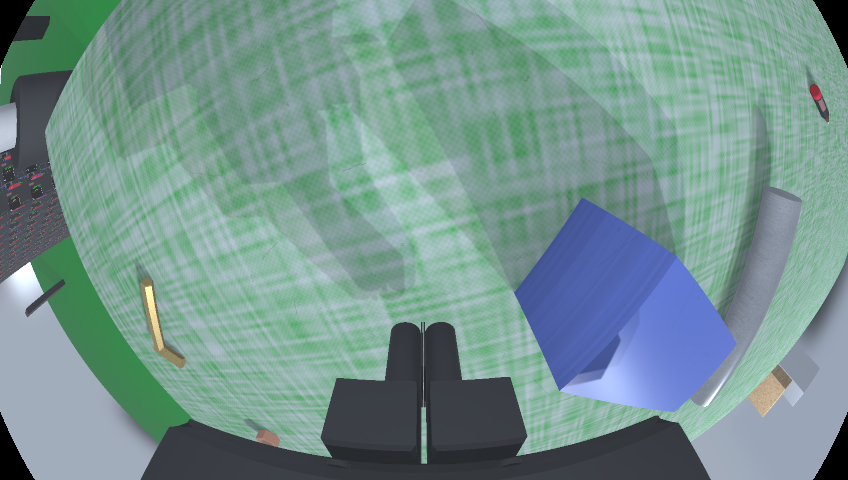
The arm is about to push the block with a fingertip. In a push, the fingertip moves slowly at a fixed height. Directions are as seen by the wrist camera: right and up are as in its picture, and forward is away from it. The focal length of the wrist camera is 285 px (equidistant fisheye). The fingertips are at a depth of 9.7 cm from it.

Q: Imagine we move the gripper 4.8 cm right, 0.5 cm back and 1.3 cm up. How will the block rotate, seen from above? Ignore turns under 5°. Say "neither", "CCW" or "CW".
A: CW

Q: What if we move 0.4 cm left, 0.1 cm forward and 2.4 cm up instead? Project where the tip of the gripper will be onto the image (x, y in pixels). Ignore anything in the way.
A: [410, 280]

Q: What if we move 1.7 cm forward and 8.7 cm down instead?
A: [423, 476]
